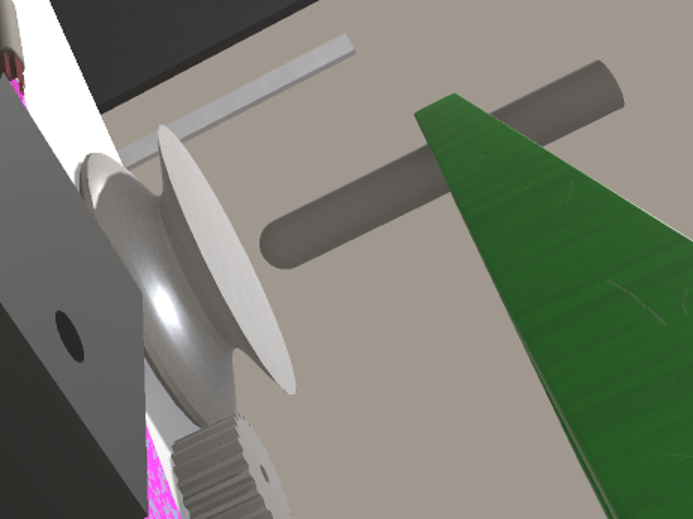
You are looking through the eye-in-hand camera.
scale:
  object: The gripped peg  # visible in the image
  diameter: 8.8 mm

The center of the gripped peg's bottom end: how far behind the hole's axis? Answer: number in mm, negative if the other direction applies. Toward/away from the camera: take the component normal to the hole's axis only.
1.1
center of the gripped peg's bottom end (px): [262, 254]
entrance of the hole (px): [69, 336]
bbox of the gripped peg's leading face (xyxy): [257, 244, 267, 265]
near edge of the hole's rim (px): [61, 340]
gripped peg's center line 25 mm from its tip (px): [395, 189]
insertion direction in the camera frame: [-0.88, 0.45, 0.13]
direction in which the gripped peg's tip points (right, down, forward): [-0.88, 0.45, 0.13]

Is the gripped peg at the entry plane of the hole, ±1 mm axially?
no
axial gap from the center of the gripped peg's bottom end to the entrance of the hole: 36.7 mm
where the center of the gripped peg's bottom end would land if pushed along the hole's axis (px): [76, 346]
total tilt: 0 deg
